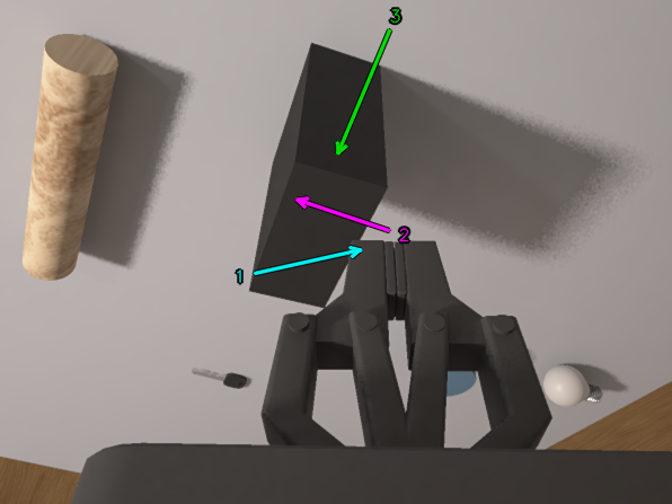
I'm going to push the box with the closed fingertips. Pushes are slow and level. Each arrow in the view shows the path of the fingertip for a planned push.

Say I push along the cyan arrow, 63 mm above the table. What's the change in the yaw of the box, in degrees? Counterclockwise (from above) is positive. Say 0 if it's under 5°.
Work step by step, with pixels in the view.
The push goes from (255, 273) to (360, 250).
In the view, it goes mostly right.
The center of mass is at (317, 172). Projected to the push's height, it's at (315, 195).
The push's line passes below the center of mass.
Pushing right, below the center of mass, turns it counterclockwise.
Answer: 38
